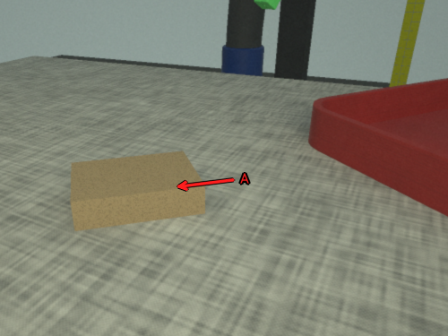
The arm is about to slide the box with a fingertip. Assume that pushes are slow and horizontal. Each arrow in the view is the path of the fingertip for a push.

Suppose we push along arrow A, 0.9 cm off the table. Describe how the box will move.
It slides along with almost no turn.
